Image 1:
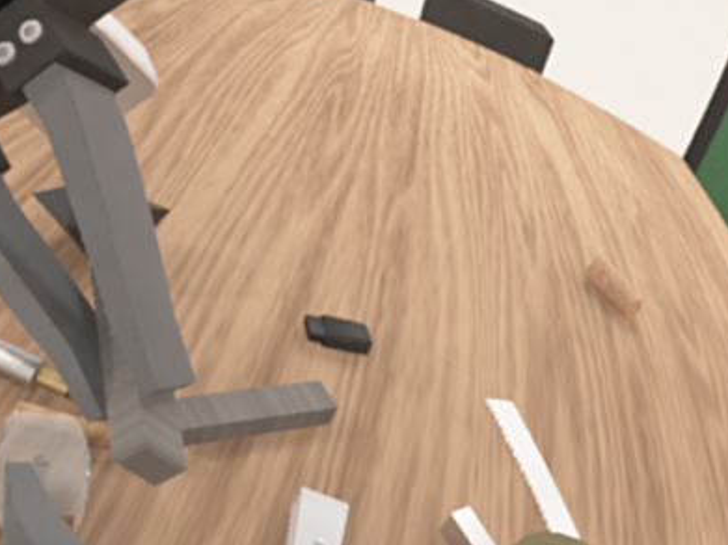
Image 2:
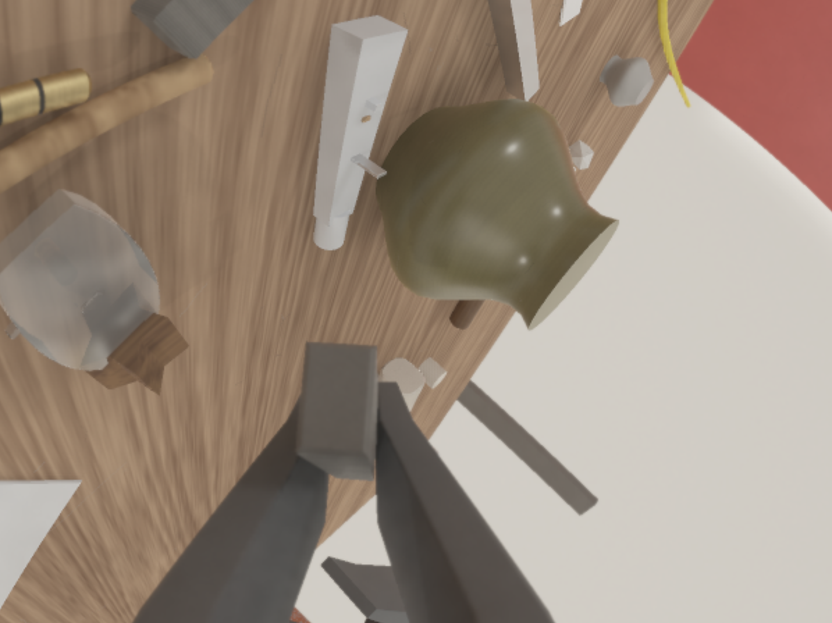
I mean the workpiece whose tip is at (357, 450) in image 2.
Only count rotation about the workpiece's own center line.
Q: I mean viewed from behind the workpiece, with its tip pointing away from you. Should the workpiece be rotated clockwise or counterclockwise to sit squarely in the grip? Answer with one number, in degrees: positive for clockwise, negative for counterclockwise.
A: -4
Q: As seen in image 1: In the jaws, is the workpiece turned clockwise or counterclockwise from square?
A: counterclockwise
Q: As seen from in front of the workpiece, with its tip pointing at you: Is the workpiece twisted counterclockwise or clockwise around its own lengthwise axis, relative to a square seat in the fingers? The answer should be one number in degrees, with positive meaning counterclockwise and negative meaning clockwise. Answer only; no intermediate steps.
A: +4
